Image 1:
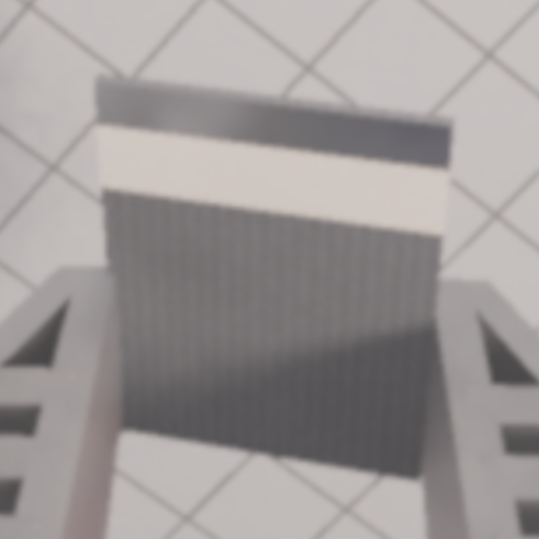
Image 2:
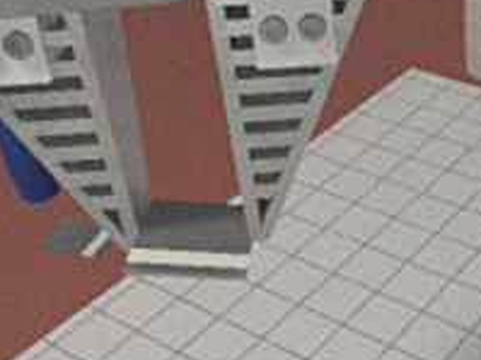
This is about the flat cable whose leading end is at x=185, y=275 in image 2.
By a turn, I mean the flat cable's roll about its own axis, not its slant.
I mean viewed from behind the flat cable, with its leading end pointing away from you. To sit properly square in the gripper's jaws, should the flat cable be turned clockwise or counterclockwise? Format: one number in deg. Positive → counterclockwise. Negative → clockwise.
-9
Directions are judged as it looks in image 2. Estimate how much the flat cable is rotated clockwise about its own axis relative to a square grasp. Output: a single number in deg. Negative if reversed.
9
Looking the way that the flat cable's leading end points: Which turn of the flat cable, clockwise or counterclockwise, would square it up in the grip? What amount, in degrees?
clockwise, 9 degrees
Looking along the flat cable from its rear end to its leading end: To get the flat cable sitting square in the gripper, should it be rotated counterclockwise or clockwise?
clockwise
